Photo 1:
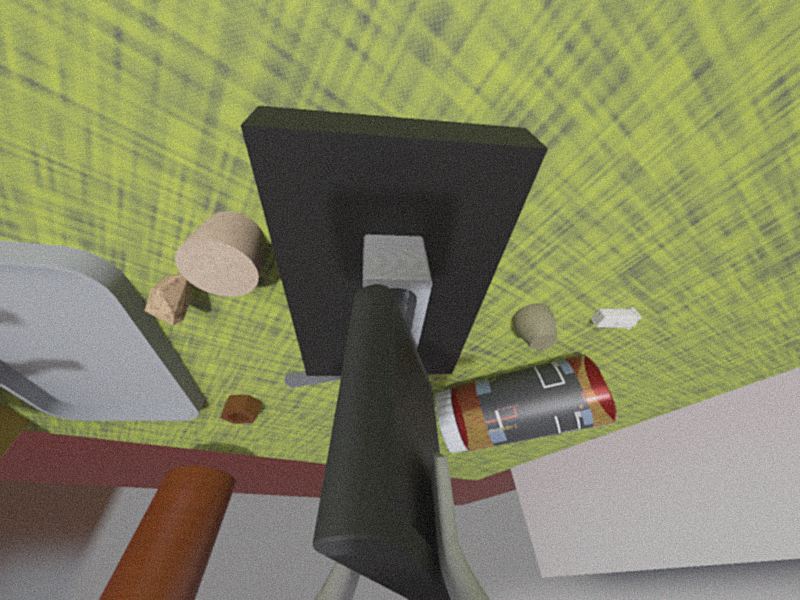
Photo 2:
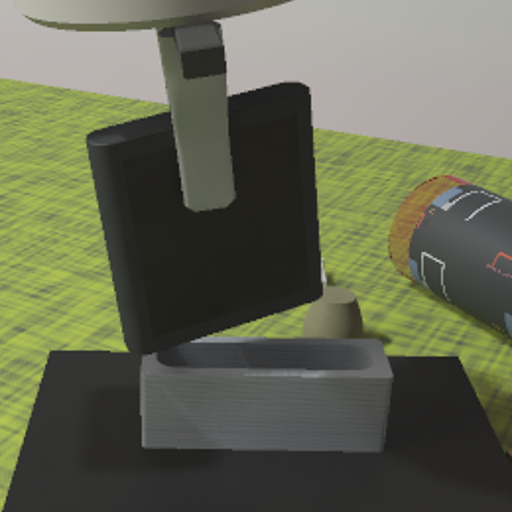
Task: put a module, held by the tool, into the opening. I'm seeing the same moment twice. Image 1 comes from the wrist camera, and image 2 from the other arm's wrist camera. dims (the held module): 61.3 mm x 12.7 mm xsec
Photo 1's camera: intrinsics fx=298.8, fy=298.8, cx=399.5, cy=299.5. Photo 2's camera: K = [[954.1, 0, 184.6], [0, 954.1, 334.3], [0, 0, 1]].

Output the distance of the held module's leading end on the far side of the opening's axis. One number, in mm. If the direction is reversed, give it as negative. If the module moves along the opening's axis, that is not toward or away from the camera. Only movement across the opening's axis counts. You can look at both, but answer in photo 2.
+1.0

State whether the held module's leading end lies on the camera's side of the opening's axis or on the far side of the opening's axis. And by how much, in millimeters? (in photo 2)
1.0 mm to the far side

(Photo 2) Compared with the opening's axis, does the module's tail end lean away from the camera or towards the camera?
Towards

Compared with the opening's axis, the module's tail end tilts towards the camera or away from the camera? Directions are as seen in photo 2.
Towards

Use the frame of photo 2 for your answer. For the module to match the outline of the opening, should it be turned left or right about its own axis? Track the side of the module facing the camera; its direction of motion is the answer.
Left

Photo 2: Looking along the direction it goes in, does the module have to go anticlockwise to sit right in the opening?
No

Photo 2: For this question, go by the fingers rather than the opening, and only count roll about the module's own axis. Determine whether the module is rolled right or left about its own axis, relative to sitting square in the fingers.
Right
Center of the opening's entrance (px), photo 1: [390, 342]
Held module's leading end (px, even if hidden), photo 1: [398, 349]
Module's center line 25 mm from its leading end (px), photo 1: [399, 411]
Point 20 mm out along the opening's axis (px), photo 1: [393, 386]
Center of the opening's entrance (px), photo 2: [264, 355]
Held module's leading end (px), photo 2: [225, 318]
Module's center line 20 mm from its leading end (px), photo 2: [218, 257]
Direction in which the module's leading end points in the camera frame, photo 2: [0.13, 0.85, 0.52]
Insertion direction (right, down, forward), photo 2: [-0.01, 0.88, 0.47]
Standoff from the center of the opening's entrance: 11.3 mm
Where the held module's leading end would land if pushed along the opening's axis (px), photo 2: [224, 352]
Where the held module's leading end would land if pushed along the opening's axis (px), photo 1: [397, 325]

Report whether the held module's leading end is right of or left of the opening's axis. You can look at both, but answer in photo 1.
Right
